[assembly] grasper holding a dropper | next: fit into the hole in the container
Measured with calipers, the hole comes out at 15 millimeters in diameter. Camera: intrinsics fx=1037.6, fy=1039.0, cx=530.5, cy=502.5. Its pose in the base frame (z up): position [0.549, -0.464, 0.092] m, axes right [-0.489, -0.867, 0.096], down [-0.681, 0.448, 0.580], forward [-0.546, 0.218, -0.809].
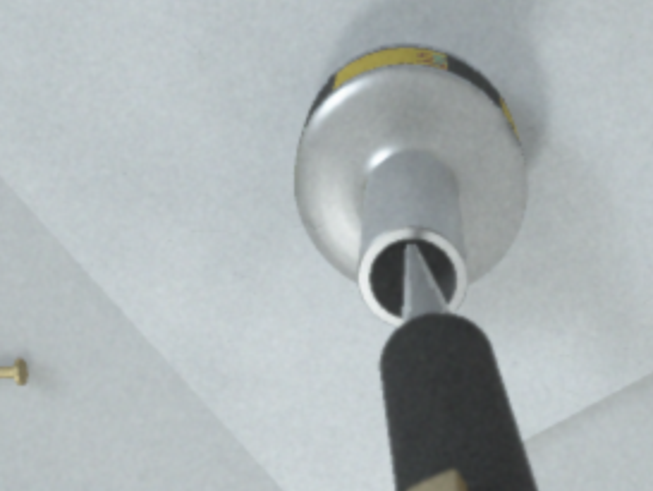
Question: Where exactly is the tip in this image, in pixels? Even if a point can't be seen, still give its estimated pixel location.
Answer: (411, 249)
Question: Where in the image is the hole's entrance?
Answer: (413, 280)
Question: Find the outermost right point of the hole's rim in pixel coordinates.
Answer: (457, 281)
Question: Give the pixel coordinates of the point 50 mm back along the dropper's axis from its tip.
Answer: (445, 401)
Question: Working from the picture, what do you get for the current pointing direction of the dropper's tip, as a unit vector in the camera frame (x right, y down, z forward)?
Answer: [-0.18, -0.58, 0.80]
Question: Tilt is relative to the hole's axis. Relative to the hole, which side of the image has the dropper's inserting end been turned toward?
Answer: Left
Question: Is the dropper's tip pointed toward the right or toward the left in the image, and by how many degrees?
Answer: Toward the left, 4.7°
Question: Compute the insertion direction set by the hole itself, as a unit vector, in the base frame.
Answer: [0.00, 0.00, -1.00]
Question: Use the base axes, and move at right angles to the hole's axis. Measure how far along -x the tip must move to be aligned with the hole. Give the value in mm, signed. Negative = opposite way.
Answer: 5.4
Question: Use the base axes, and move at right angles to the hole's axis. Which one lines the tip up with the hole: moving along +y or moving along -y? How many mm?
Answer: +y, 3.2 mm
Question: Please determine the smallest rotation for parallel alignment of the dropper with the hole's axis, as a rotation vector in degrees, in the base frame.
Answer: [-4, 3, 0]
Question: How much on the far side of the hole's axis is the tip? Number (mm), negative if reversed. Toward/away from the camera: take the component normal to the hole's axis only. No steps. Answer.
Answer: -6.3
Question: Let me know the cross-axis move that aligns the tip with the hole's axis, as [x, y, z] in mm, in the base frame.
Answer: [-5.4, 3.2, 0.0]
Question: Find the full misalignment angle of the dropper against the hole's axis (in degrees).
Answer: 4.7 degrees
